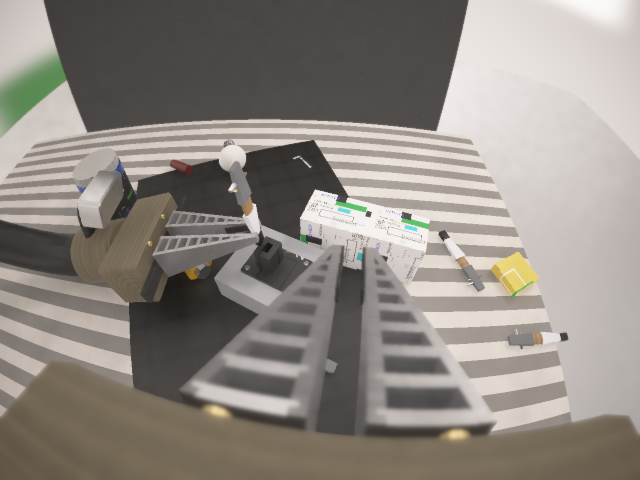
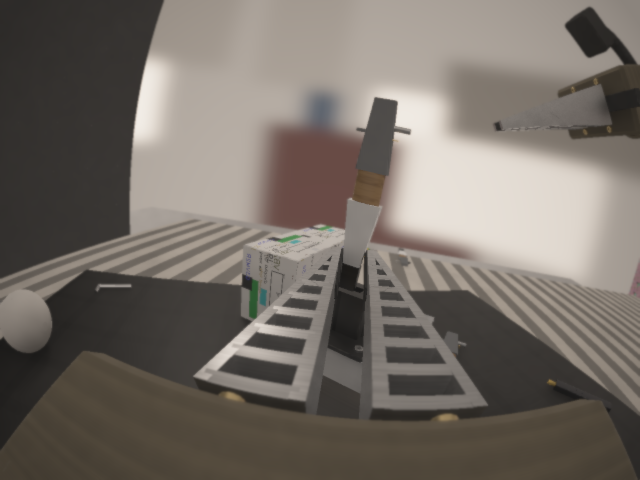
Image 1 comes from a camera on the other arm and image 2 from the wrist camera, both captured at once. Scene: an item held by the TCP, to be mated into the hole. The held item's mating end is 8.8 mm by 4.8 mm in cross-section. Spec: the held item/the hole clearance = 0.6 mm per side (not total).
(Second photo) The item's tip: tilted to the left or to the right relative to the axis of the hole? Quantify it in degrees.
Left, 3 degrees
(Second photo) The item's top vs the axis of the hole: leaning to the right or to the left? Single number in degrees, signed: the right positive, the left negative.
+3
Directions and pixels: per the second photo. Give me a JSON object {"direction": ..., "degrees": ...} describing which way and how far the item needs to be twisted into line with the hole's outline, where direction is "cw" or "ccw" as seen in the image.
{"direction": "cw", "degrees": 11}
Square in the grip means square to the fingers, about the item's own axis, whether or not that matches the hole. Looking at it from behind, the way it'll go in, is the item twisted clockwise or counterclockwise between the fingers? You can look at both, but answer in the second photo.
clockwise
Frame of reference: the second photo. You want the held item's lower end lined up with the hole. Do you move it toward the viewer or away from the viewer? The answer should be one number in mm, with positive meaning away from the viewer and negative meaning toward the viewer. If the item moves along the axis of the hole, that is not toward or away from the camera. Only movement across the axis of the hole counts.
+7
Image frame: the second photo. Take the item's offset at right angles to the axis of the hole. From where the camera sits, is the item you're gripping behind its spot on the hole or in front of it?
In front
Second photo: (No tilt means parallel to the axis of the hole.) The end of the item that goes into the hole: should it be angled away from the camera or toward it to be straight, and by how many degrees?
Toward the camera, 5°
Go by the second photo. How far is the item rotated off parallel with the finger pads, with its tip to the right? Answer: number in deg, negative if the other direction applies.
-8
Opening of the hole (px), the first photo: [267, 247]
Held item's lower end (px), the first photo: [260, 241]
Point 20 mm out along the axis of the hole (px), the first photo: [265, 232]
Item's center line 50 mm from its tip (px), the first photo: [246, 202]
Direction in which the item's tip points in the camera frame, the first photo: [0.06, 0.59, 0.81]
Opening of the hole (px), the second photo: [353, 288]
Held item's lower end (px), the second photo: [345, 286]
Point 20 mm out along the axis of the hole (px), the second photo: [360, 249]
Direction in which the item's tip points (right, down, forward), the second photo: [-0.18, 0.93, 0.33]
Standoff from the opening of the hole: 3 mm
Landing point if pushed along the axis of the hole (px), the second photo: [344, 292]
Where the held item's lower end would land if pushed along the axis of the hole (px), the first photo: [260, 243]
